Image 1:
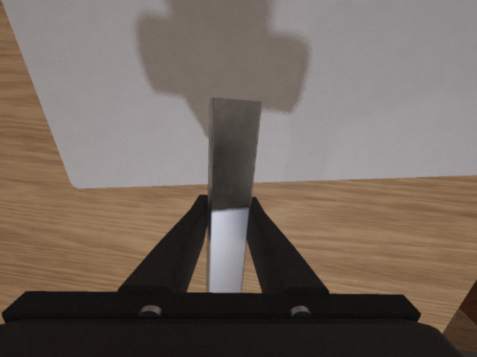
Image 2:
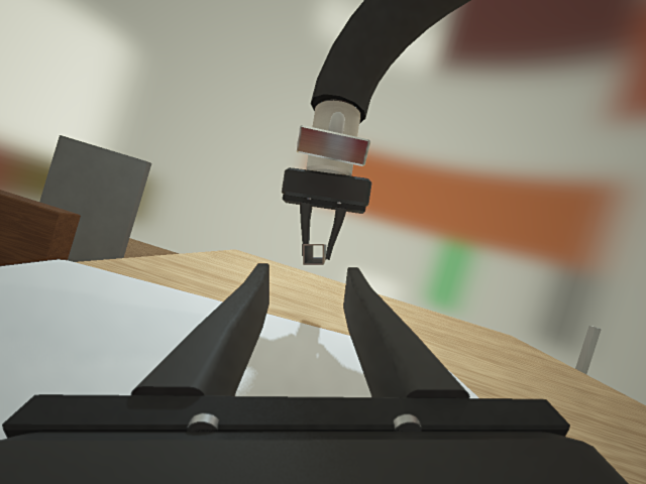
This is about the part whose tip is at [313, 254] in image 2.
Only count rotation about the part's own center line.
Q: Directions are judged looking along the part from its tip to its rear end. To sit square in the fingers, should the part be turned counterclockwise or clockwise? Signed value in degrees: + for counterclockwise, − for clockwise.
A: -9

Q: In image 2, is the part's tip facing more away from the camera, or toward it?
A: toward
